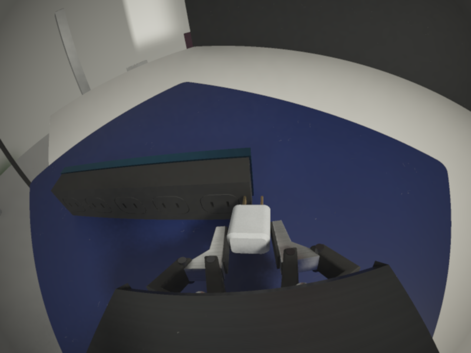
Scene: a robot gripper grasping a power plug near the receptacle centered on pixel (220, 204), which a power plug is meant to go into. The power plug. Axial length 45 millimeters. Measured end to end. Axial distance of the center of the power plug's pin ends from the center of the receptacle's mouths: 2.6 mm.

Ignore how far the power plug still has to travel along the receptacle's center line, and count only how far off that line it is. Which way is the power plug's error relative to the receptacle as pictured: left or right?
Right
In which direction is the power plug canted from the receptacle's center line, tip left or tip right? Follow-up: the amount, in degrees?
Right, 6 deg
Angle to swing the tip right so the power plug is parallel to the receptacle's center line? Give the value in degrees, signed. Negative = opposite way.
-6
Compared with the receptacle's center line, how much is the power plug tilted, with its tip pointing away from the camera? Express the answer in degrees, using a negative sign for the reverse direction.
14
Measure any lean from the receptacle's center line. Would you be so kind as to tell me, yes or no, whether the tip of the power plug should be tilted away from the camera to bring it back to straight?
No
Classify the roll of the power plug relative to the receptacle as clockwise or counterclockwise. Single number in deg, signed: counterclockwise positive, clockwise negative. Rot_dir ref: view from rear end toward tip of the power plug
0
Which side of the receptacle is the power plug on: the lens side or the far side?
the lens side
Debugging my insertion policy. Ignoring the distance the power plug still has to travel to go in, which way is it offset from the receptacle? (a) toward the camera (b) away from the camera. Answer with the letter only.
a
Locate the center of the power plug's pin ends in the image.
(253, 199)
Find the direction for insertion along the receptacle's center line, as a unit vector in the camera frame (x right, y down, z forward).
[0.03, -0.71, 0.71]
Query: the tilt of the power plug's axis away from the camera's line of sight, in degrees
37 deg
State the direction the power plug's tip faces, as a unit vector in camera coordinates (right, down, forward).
[0.14, -0.51, 0.85]
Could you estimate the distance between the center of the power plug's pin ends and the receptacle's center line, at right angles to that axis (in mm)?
28.3 mm
